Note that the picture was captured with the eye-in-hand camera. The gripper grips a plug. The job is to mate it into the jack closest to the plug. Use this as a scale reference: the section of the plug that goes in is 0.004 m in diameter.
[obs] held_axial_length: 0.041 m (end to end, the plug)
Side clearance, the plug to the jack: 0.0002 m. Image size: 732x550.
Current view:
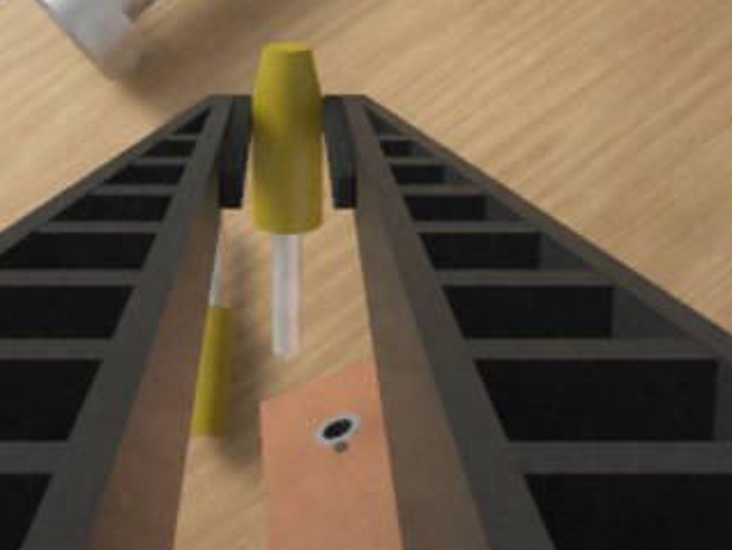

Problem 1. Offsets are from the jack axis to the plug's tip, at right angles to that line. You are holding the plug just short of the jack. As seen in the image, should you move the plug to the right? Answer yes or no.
Yes

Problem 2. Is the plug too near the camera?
Yes

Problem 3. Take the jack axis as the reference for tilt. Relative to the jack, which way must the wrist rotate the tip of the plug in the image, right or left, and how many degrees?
Right, 21 degrees

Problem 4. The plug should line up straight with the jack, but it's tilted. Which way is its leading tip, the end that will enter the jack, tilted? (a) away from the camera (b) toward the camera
a

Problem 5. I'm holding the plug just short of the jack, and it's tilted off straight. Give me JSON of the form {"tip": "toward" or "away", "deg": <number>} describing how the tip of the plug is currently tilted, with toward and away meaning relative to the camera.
{"tip": "away", "deg": 5}

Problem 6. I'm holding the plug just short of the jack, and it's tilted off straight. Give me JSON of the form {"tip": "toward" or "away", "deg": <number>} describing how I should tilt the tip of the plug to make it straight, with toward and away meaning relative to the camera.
{"tip": "toward", "deg": 5}
